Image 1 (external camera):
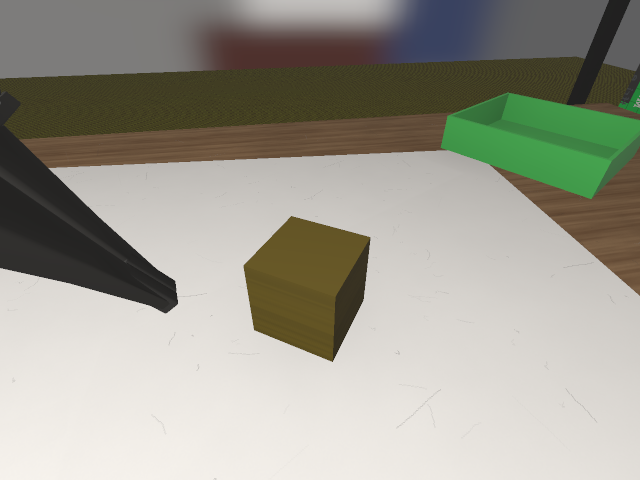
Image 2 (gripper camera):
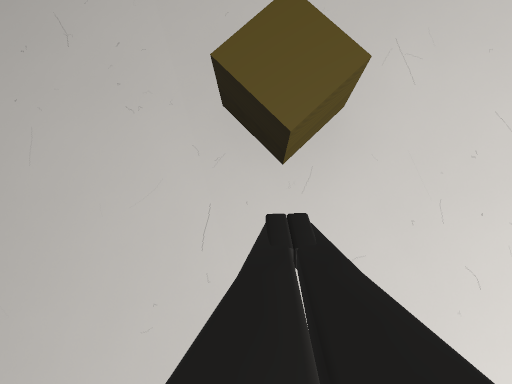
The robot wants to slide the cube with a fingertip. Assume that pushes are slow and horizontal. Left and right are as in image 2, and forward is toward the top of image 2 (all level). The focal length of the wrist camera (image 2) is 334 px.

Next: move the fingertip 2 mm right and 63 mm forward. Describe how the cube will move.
It slides along with almost no turn.

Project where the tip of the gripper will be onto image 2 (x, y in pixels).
(289, 65)

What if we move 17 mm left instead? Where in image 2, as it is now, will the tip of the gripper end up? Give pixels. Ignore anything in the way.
(239, 222)

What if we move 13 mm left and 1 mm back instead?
(252, 224)
